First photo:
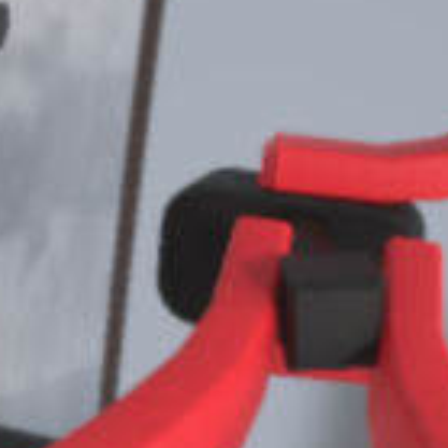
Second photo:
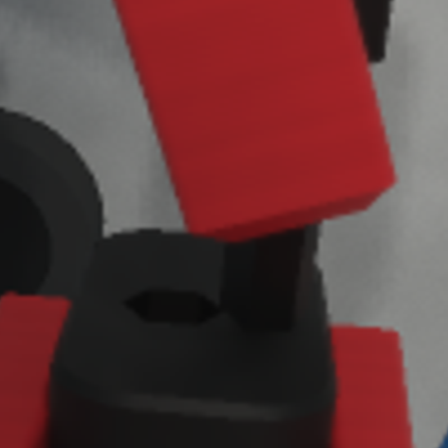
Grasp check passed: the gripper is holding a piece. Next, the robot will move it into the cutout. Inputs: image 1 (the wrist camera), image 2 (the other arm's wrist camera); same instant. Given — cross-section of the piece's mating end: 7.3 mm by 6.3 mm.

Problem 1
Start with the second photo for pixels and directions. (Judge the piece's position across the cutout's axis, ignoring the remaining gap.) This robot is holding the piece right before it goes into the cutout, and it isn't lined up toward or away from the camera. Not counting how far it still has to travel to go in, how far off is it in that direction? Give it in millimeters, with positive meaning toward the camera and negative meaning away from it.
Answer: +1 mm

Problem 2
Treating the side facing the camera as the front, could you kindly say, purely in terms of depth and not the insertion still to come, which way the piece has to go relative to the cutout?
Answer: Toward the back

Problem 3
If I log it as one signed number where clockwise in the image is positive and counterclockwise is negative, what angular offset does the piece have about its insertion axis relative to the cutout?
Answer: -6.9°

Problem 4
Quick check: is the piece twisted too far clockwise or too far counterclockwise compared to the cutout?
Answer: counterclockwise

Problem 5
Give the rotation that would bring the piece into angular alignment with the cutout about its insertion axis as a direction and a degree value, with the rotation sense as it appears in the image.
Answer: clockwise 6.9 deg

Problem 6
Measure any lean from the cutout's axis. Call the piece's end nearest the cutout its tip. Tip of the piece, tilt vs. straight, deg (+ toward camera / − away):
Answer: -15.6°

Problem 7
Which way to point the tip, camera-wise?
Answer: Toward the camera.

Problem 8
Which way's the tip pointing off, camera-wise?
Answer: Away from the camera.

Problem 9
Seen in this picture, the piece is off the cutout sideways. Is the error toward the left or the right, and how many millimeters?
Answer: Toward the right, 7 mm

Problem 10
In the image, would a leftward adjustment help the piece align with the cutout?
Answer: Yes

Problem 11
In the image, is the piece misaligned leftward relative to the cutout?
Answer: No
